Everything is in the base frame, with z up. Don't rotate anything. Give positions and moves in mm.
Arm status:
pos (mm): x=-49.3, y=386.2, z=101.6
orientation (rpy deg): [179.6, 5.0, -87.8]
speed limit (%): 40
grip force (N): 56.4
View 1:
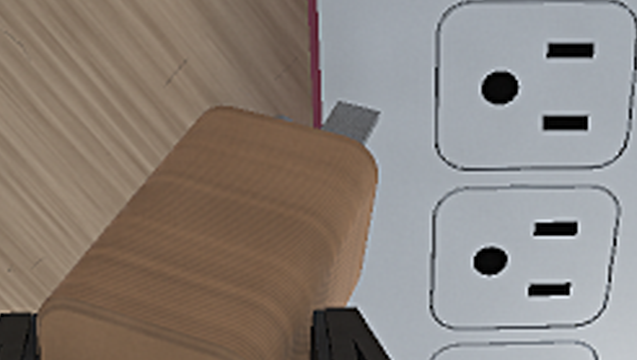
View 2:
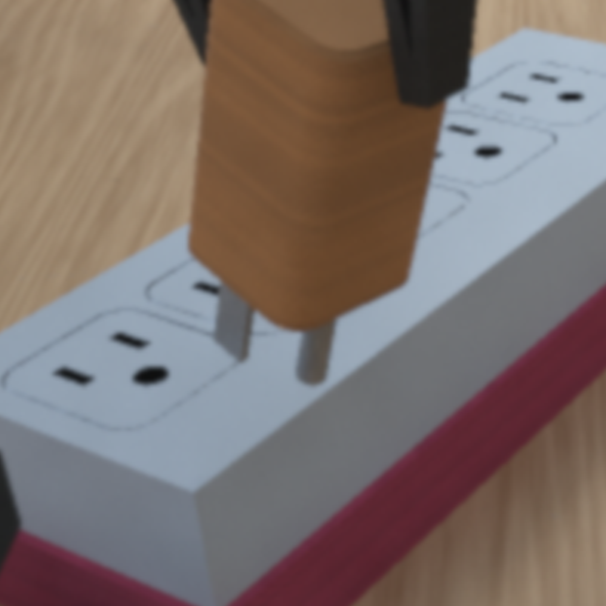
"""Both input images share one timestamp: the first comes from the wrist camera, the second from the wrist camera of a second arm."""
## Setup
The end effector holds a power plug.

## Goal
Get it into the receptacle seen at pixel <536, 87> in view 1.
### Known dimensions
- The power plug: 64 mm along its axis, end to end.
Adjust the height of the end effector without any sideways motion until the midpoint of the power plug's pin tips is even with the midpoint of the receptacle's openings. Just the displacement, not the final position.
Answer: x=0.0, y=0.0, z=-11.4
